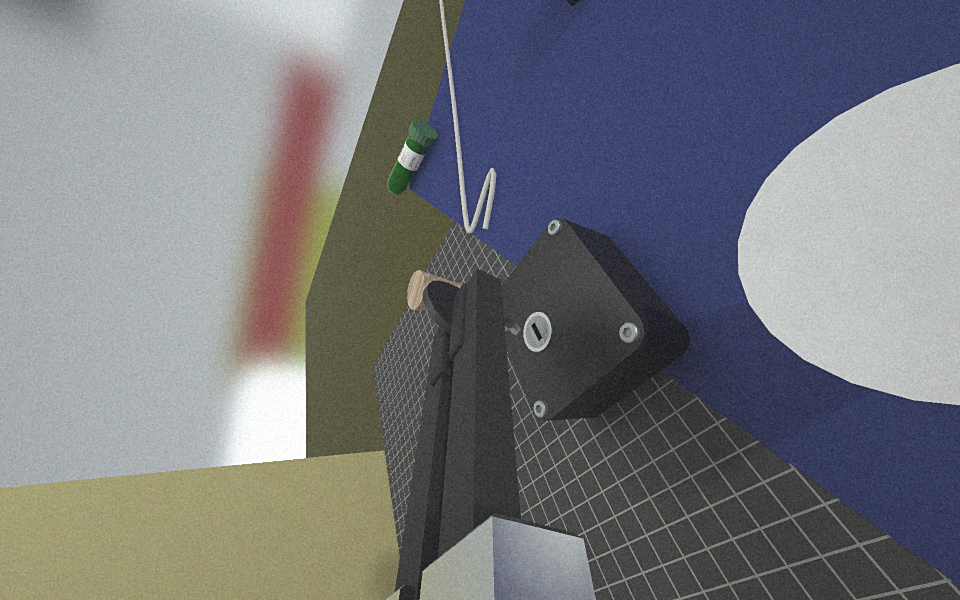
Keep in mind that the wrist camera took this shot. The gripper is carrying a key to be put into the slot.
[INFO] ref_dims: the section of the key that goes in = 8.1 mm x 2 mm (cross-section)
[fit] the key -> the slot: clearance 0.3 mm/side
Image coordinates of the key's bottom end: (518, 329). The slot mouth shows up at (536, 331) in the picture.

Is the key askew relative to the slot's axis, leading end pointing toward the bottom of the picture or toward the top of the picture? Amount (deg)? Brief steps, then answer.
Leading end at (518, 329)
30 mm back along its center line: (464, 312)
If it were straight, that would be at (456, 321)
The difference has a component of 9.7 px toward the top of the picture
At about 2.74 px/mm, that's 9.7 / 2.74 = 3.5 mm
Its rear end leans asin(3.5 / 30) = 7° that way, so its leading end points toward the bottom of the picture
Answer: Down, 7°
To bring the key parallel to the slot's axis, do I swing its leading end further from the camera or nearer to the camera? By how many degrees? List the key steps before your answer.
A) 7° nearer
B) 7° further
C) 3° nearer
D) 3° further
Leading end at (518, 329)
30 mm back along its center line: (464, 312)
If it were straight, that would be at (456, 321)
The difference has a component of 5.6 px nearer to the camera
At about 1.42 px/mm, that's 5.6 / 1.42 = 3.9 mm
Its rear end leans asin(3.9 / 30) = 7° that way, so its leading end points further from the camera
Answer: A
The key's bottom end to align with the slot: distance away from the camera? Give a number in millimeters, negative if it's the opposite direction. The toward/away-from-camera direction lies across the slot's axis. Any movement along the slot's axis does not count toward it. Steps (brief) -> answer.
Leading end at (518, 329), slot at (536, 331)
Gap along the axis ≈ 10.5 mm
Pushed straight in, it lands at (536, 331)
Its miss has a component of 0.2 px further from the camera
Scale that way ≈ 1.62 px/mm
Offset = 0.2 / 1.62 = 0.1 mm
Answer: -0.1
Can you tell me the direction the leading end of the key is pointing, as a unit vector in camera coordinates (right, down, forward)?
[0.72, 0.25, 0.65]
